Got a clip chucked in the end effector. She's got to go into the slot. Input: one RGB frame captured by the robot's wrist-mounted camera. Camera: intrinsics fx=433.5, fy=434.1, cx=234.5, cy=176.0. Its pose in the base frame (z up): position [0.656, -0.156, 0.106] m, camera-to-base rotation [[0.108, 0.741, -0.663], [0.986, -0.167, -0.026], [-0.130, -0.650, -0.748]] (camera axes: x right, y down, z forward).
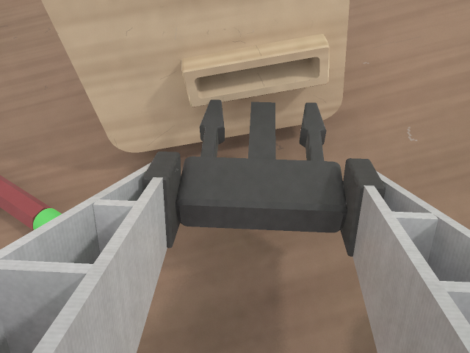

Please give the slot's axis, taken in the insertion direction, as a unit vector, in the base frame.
[-1.00, 0.00, 0.00]

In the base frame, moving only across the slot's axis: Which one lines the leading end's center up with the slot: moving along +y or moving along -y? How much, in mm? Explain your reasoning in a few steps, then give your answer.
Move right ≈ 0.7 mm, along [0.00, 1.00, 0.10]
Move farther from the camera ≈ -9.1 mm, along [0.00, 0.10, -1.00]
y: 0.7 × 1.0 + -9.1 × 0.1 = -0.2 mm
So: -y, 0.2 mm

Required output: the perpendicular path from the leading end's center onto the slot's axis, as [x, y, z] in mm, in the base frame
[0.0, -0.2, 9.1]

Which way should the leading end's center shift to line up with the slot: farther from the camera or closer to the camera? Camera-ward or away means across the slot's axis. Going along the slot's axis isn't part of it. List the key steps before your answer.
Leading end at [262, 110], slot at [257, 78]
Gap along the axis ≈ 2.8 mm
Pushed straight in, it lands at [261, 104]
Its miss has a component of 26.0 px farther from the camera
Scale that way ≈ 2.86 px/mm
Offset = 26.0 / 2.86 = 9.1 mm
So: Closer

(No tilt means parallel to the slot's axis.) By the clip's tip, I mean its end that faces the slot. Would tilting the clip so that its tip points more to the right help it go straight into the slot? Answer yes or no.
no

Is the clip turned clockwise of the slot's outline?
Yes.

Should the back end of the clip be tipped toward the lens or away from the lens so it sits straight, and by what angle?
Away from the lens, 5°

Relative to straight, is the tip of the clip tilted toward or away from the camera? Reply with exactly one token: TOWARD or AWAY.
AWAY

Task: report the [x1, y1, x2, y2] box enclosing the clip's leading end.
[209, 99, 317, 121]

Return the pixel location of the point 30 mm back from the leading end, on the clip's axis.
[260, 187]

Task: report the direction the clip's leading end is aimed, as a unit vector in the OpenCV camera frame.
[0.06, -0.71, 0.70]

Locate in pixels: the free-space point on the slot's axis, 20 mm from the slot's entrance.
[269, 127]

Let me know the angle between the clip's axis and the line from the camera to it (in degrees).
36°

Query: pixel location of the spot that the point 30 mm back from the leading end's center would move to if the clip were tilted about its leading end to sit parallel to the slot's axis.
[281, 191]
